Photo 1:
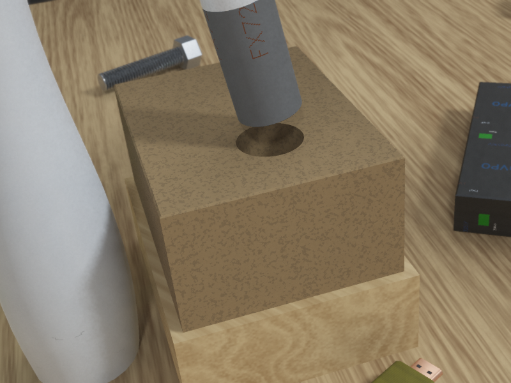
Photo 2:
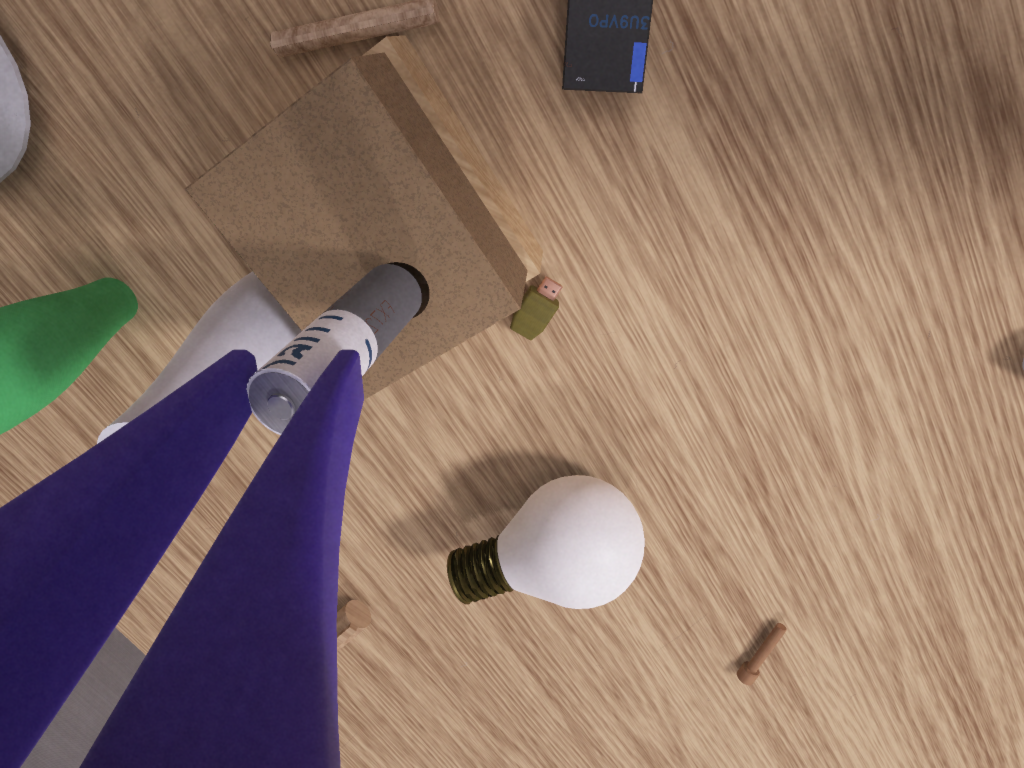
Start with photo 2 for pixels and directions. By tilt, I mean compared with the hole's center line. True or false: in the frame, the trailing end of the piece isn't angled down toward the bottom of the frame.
False
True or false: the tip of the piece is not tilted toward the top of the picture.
False
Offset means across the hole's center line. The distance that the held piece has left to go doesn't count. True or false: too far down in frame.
False
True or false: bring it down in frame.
True
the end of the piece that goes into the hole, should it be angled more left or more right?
left
